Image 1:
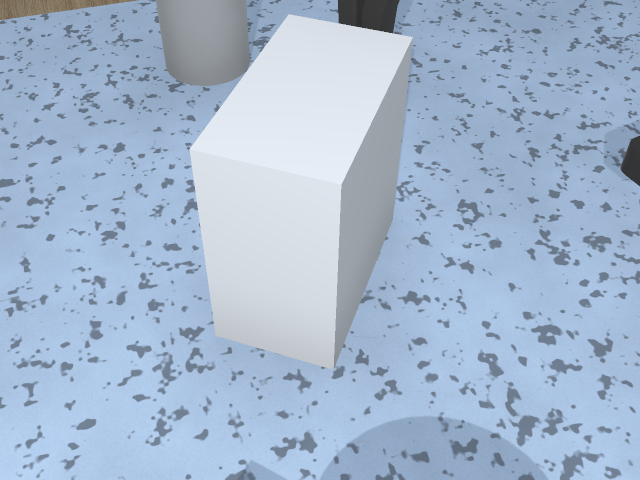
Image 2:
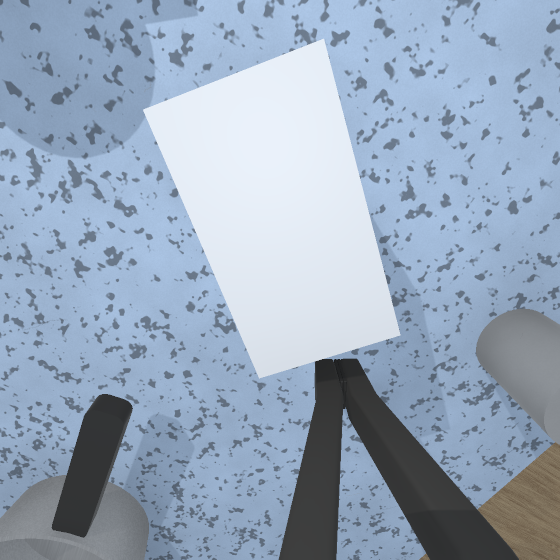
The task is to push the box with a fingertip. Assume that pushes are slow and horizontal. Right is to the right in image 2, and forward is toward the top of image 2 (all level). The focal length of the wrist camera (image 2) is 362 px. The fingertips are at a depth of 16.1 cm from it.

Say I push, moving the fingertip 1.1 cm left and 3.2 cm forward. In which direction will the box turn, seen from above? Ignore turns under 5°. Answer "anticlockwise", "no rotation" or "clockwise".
no rotation
